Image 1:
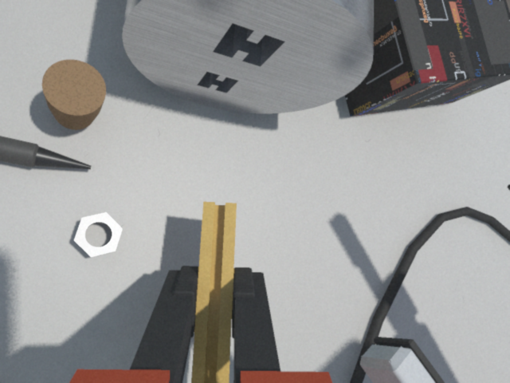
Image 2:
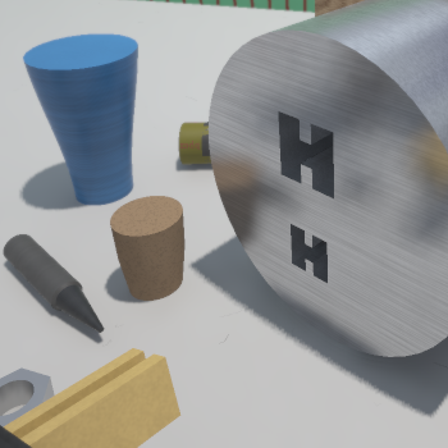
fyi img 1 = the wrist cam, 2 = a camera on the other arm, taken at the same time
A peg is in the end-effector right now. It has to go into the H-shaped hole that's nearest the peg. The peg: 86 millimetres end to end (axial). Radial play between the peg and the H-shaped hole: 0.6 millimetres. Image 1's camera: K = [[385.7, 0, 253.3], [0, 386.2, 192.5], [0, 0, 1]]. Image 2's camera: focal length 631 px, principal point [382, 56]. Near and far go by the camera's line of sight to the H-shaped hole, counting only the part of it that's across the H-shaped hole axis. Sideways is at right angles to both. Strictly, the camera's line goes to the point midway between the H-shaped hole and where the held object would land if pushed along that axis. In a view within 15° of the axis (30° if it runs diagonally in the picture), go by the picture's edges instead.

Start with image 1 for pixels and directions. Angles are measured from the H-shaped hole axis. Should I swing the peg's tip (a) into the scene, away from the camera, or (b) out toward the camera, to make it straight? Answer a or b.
b
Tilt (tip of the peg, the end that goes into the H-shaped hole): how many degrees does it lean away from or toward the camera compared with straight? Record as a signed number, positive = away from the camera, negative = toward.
4.9°
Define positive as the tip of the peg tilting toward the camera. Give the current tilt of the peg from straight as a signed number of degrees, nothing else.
-4.9
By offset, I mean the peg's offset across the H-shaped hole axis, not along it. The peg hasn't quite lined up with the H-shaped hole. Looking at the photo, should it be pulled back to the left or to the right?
It should be pulled back to the left.
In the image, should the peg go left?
Yes
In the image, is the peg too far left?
No
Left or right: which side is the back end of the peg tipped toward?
Right
